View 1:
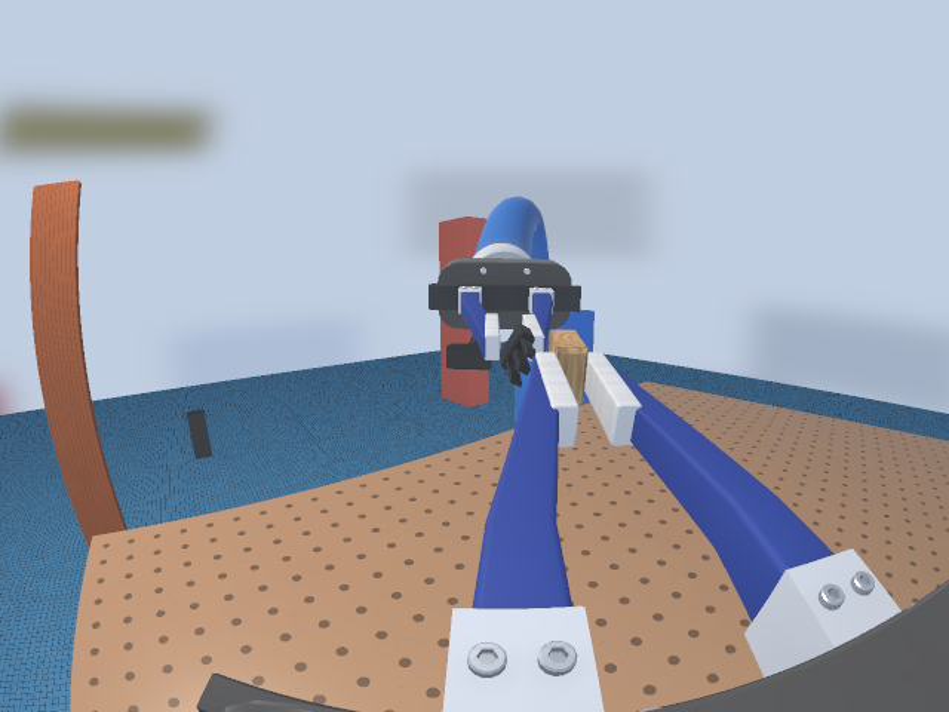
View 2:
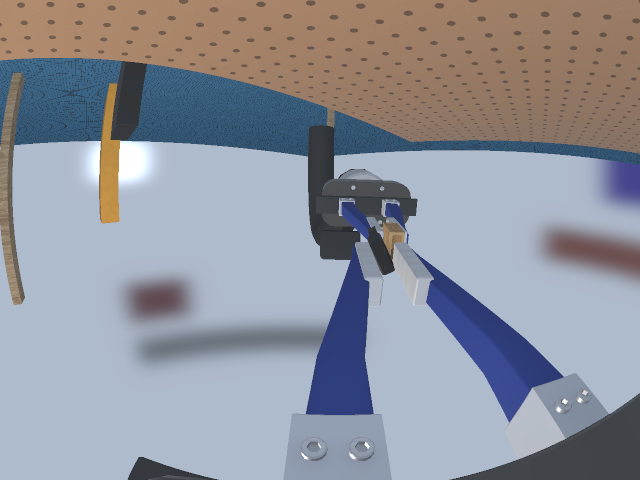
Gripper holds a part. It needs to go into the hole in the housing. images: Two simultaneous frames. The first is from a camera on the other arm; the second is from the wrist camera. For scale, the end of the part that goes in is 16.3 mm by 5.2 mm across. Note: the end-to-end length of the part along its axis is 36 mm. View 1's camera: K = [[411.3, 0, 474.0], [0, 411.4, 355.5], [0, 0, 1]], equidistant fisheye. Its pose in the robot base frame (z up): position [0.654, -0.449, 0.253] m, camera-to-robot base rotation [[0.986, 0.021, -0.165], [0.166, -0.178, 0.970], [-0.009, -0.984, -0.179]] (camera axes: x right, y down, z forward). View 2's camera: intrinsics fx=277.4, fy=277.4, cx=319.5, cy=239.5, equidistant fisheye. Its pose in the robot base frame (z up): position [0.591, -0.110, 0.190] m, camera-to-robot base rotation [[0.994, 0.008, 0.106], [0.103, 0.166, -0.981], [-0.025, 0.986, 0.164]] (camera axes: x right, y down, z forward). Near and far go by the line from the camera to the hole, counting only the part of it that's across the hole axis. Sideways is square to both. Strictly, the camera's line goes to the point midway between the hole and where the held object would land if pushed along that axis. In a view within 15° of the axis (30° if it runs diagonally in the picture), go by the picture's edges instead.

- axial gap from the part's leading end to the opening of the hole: 0.7 mm
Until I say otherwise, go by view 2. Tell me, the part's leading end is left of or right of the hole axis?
left
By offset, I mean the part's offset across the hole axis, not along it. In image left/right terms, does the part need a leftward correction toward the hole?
No
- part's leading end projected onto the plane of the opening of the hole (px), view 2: (375,236)
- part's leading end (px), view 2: (375,237)
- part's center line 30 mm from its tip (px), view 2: (381,254)
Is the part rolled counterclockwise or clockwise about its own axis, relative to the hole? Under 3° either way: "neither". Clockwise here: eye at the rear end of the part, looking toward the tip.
counterclockwise
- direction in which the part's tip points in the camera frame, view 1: [0.01, 0.35, -0.94]
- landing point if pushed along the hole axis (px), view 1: (524,371)
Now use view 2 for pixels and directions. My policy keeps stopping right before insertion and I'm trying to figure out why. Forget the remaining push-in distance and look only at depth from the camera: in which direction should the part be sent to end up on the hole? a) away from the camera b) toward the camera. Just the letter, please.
a
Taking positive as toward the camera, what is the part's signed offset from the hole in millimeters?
+14.2 mm
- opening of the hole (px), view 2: (396,247)
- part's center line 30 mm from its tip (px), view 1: (516,346)
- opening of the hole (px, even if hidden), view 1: (560,355)
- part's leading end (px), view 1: (524,370)
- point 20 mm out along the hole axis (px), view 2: (403,258)
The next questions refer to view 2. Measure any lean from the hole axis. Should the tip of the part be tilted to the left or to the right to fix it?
The tip should be tilted to the left.
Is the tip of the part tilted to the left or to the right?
The tip is tilted to the right.
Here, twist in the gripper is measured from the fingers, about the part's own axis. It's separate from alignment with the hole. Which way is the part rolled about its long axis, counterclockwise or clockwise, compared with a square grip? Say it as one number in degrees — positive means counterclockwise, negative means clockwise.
28
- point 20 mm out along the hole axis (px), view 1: (553,340)
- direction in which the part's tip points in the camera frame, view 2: [0.08, -0.33, 0.94]
